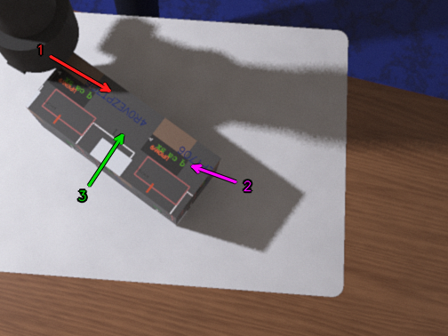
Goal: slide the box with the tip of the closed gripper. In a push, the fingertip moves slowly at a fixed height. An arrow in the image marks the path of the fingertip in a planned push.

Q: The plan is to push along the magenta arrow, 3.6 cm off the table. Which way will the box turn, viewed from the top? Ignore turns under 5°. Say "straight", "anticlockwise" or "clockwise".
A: straight
